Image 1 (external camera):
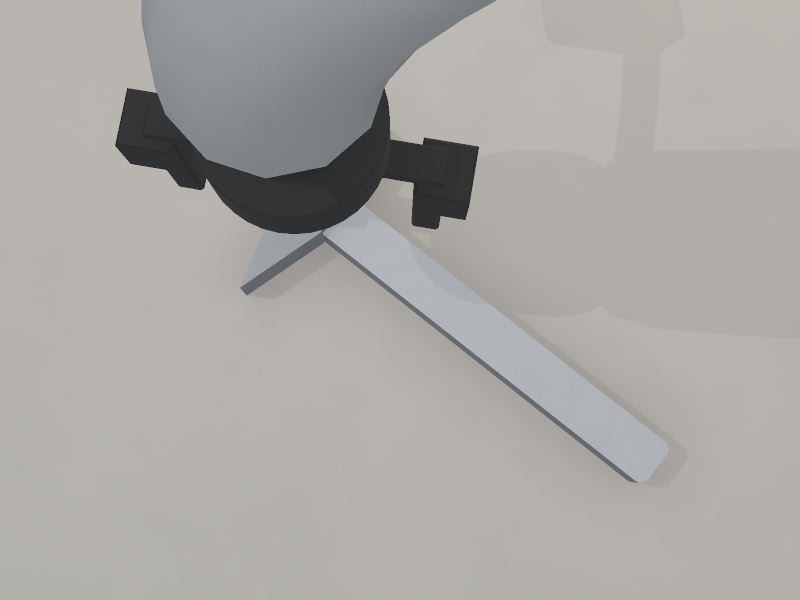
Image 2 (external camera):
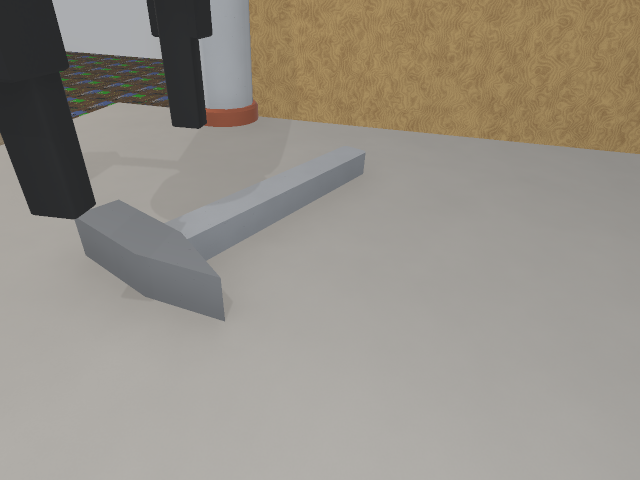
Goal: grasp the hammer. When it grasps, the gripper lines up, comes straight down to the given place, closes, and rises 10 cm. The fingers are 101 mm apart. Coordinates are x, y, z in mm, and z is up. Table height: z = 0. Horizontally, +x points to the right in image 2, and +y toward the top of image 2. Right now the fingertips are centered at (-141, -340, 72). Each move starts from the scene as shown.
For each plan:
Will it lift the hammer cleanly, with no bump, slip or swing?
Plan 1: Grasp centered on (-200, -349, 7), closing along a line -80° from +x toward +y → No
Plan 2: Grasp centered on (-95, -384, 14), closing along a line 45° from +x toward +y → No
